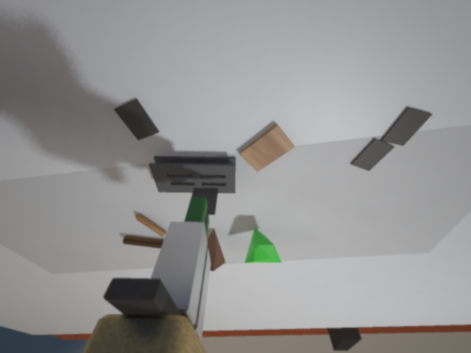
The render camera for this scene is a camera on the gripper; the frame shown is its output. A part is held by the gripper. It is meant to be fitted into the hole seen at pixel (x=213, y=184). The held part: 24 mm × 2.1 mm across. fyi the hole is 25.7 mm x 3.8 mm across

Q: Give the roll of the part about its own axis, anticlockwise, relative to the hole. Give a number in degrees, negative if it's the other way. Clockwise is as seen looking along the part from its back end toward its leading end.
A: 0.0

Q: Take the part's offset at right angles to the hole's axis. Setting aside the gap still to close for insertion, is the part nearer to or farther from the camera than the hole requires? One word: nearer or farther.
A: nearer

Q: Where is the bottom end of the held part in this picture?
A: (206, 188)

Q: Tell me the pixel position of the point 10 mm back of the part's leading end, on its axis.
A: (204, 195)

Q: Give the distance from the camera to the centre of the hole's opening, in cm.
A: 19.2 cm

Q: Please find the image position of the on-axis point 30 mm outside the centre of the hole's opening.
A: (209, 206)

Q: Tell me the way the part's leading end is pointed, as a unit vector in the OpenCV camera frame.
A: [0.02, -0.63, 0.78]

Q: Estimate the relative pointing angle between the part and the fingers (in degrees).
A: 0.1 degrees

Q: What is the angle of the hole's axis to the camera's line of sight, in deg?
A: 42.1 degrees

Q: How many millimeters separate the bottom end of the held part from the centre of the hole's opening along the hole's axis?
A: 11.1 mm

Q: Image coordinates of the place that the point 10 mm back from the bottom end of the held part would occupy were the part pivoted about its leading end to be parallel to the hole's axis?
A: (204, 195)

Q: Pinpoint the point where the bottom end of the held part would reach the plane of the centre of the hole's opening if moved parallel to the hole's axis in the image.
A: (207, 181)
